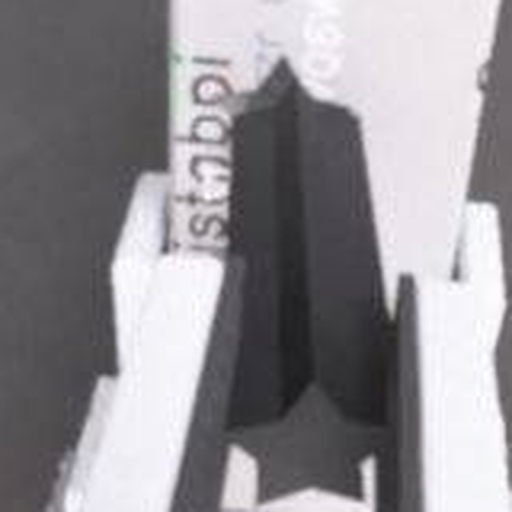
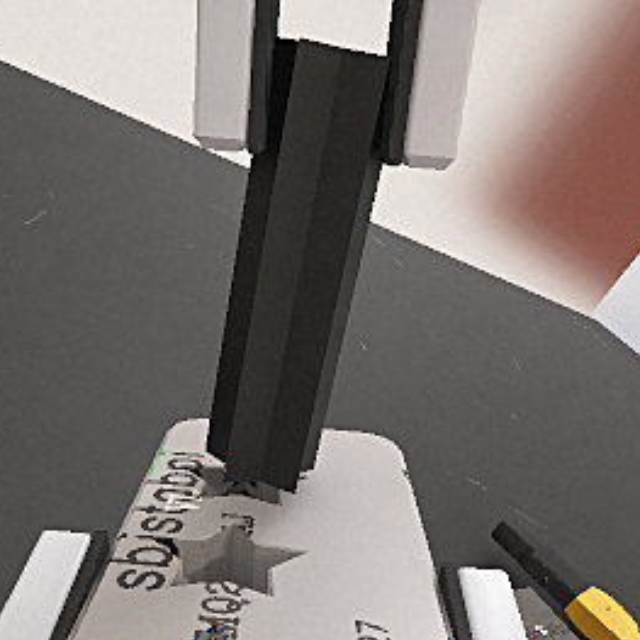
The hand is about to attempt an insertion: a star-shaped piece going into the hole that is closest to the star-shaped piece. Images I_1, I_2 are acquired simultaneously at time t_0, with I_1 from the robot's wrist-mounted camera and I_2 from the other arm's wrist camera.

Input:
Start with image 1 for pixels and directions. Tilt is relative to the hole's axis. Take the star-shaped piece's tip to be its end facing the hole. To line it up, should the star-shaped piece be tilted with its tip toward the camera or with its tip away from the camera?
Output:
Tilt it 2° with its tip away from the camera.

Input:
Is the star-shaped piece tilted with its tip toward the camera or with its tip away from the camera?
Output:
It's tilted 2° with its tip toward the camera.

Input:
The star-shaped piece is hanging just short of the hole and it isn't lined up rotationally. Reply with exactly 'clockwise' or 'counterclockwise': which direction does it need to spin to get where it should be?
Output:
clockwise

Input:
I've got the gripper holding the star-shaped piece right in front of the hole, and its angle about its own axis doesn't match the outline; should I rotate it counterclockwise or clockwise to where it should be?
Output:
Rotate it 3° clockwise.

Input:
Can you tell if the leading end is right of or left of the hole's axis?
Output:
Right

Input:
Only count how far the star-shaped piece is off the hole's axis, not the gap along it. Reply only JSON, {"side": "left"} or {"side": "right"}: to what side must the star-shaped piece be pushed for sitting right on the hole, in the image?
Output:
{"side": "left"}

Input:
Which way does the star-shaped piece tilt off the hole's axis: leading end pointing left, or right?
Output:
Left

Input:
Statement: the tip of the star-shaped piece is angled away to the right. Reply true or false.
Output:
false

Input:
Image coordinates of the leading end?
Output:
(295, 132)

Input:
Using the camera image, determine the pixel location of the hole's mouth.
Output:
(279, 123)

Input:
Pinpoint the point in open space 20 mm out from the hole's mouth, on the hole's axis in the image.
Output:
(264, 200)

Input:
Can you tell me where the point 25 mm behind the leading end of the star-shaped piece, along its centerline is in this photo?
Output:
(301, 243)

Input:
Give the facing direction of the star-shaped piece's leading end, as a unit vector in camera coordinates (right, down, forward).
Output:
[-0.05, -0.56, 0.83]

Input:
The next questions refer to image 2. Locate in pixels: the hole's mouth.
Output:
(242, 479)

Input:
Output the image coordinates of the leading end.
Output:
(259, 467)

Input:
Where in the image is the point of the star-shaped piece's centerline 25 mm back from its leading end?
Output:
(290, 306)

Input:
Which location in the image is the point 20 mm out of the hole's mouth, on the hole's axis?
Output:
(251, 351)

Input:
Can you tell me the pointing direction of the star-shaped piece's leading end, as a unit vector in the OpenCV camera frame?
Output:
[-0.18, 0.88, 0.45]

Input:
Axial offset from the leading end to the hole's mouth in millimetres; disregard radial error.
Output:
2.2 mm

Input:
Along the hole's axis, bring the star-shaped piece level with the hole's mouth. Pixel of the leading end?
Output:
(258, 480)

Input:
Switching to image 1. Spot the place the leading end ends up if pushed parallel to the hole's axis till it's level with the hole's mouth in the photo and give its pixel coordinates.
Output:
(296, 124)
